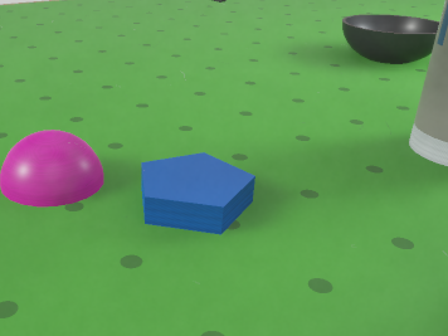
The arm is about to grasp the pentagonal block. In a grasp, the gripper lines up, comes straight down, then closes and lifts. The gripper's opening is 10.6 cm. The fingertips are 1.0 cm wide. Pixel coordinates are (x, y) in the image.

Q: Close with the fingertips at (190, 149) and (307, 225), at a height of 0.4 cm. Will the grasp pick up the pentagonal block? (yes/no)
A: no
